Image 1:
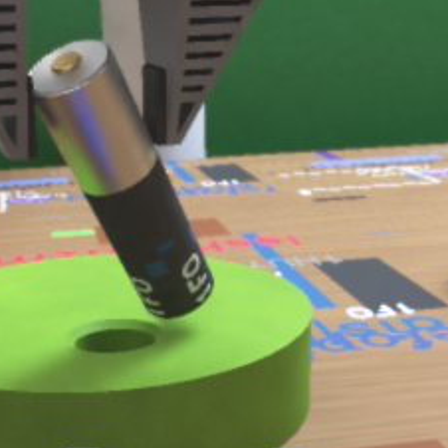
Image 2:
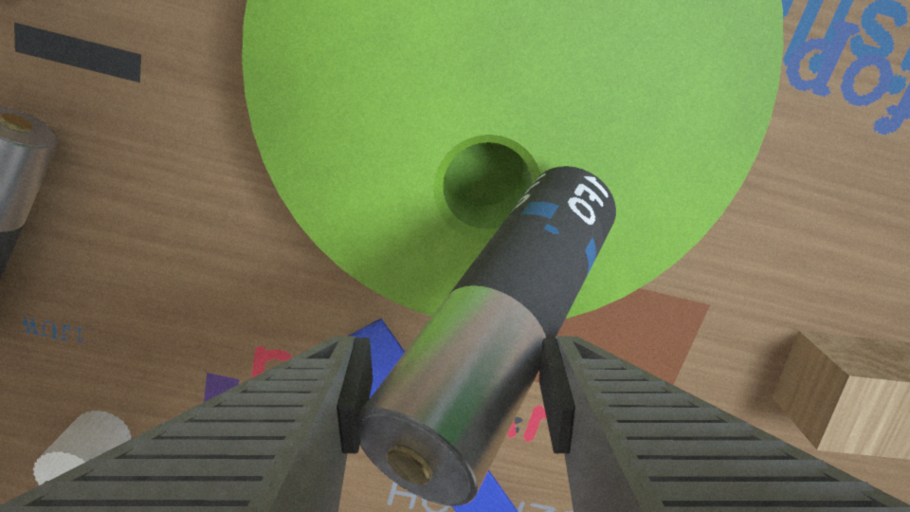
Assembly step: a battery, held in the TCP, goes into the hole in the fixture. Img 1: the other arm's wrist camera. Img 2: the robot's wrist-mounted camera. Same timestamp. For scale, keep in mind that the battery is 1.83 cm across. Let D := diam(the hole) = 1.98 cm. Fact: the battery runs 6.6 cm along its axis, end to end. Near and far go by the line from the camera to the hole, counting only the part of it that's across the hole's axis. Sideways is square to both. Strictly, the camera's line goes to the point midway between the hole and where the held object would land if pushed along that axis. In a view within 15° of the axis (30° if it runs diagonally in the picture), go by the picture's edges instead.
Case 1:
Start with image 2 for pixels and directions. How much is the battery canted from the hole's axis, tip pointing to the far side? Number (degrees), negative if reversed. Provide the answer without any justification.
-4
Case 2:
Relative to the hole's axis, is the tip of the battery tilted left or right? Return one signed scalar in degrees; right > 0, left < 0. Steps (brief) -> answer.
Tip at (572, 205)
50 mm back along its center line: (463, 378)
If it were straight, that would be at (646, 321)
The difference has a component of 193.6 px left
At about 7.38 px/mm, that's 193.6 / 7.38 = 26.2 mm
Its tail end leans asin(26.2 / 50) = 32° that way, so its tip points right
Answer: +32
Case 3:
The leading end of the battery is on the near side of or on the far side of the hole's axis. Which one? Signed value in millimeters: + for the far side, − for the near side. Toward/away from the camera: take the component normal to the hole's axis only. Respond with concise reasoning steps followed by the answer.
Image 2: tip at (572, 205), hole at (487, 189)
Image 1: tip at (178, 291), hole at (114, 334)
Let g be the gap along the axis, d the offset away from image 2's camera, and s the offset to the right in image 2
s ≈ 15.0 mm
In image 2 it looks 6.6 mm out along the axis: 0.27 g + 0.94 d - 0.21 s = 6.6
In image 1 it looks 9.6 mm out along the axis: 0.94 g - 0.25 d + 0.23 s = 9.6
Solving: g = 8.6 mm, d = 7.9 mm
Answer: +7.9
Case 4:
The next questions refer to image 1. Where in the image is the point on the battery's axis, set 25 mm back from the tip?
(142, 216)
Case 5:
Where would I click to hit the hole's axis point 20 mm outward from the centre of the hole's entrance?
(109, 254)
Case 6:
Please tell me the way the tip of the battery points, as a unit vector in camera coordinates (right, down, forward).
[0.33, 0.65, 0.69]
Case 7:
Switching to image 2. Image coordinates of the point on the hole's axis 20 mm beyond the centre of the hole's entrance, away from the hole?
(493, 217)
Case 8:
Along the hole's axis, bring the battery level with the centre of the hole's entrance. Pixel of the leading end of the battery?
(564, 193)
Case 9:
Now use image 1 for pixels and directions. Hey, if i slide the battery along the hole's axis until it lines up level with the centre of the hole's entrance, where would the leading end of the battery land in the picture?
(179, 324)
